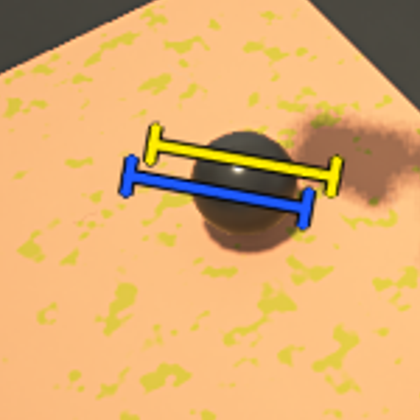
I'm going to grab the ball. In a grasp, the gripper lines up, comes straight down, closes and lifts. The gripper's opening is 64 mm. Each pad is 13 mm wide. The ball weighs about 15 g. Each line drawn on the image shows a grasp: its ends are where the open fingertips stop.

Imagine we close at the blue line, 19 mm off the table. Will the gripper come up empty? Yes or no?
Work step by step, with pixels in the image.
Open fingertips: [128, 175] and [306, 208]
Way in: clear.
The fingers overlap it by 16 mm from their tips.
Width at the pads: 35 mm
Once gripped, the pads press on it about 10° from head-on.
Weight: about 15 g
Center of mass: [244, 183], 7 mm horizontally from the middle of where it's gripped
The pads can hold that.
Answer: No
